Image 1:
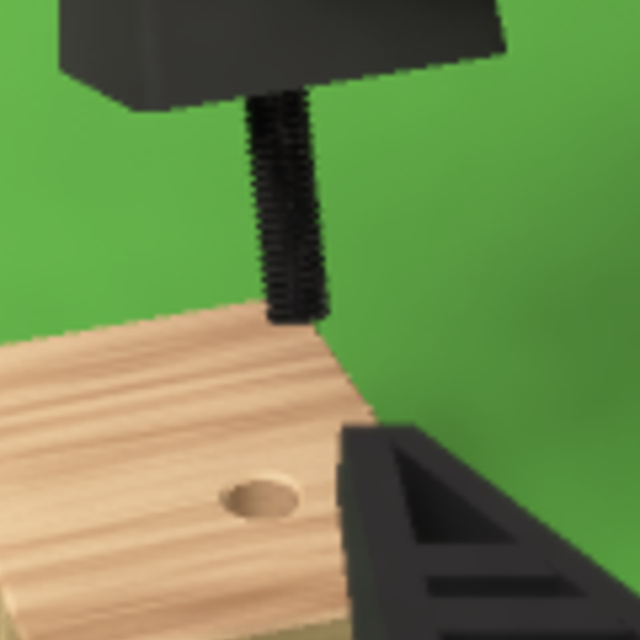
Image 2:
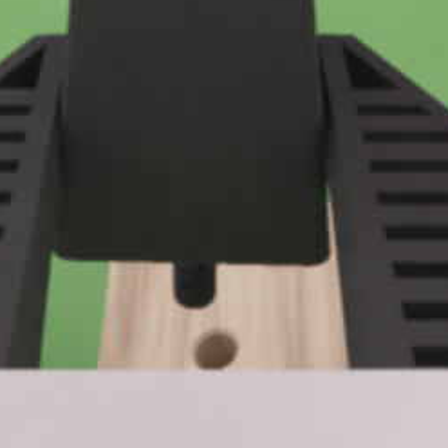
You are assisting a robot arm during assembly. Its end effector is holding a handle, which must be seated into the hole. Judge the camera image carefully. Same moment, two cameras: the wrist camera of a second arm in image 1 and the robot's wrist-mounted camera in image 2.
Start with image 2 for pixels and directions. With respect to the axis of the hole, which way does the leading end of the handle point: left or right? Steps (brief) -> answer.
Leading end at (194, 294)
30 mm back along its center line: (194, 122)
If it were straight, that would be at (121, 130)
The difference has a component of 69.8 px right
At about 8.4 px/mm, that's 69.8 / 8.4 = 8.3 mm
Its tail end leans asin(8.3 / 30) = 16° that way, so its leading end points left
Answer: Left

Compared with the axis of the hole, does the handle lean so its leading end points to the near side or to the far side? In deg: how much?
6 degrees to the far side

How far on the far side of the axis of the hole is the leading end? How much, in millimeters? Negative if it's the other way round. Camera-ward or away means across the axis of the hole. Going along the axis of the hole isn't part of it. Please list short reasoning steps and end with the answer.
Image 2: leading end at (194, 294), hole at (214, 350)
Image 1: leading end at (298, 317), hole at (262, 495)
Let g be the gap along the axis, d the offset away from image 2's camera, and s the offset to the right in image 2
s ≈ 0.6 mm
In image 2 it looks 7.6 mm out along the axis: 0.66 g + 0.75 d = 7.6
In image 1 it looks 15.7 mm out along the axis: 0.82 g - 0.36 d + 0.45 s = 15.7
Solving: g = 16.8 mm, d = -4.6 mm
Answer: -4.6

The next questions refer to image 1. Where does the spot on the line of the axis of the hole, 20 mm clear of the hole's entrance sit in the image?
(261, 306)

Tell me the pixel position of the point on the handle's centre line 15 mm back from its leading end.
(281, 150)

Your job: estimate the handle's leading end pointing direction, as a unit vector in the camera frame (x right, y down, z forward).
[0.13, 0.96, 0.27]

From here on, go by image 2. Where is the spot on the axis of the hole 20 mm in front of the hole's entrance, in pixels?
(173, 257)

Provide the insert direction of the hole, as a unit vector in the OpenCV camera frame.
[0.29, 0.78, 0.55]

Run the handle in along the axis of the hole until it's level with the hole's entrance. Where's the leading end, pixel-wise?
(229, 371)

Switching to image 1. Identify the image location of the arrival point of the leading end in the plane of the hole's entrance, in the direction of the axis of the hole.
(298, 474)

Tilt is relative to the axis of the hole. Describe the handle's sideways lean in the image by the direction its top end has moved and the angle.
Left, 6°

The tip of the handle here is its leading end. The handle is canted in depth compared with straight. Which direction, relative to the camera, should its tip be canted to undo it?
Away from the camera

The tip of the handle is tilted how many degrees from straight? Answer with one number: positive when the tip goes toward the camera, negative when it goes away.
+16°
